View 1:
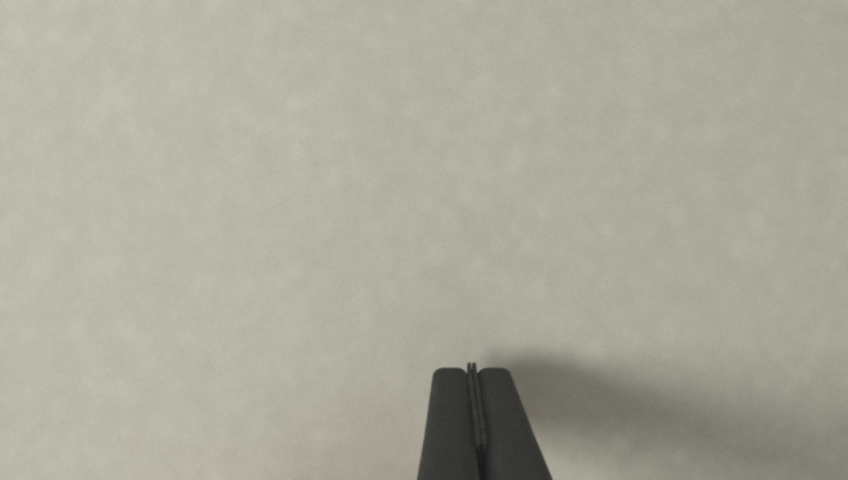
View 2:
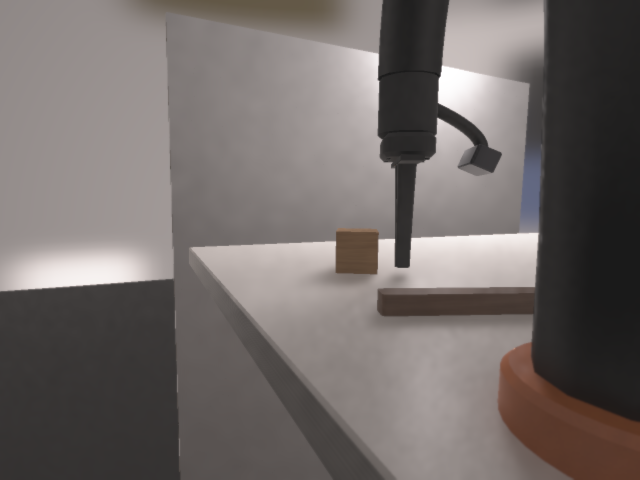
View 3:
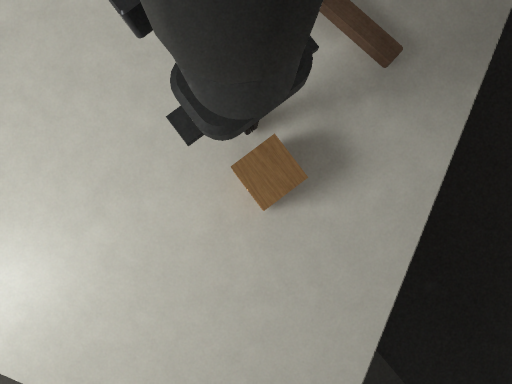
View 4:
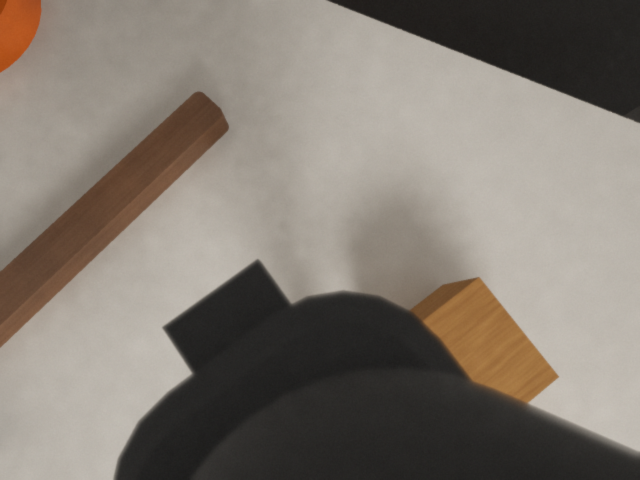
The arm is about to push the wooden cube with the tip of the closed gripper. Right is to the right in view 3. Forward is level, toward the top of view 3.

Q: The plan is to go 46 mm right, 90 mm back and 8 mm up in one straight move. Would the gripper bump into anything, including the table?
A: Yes
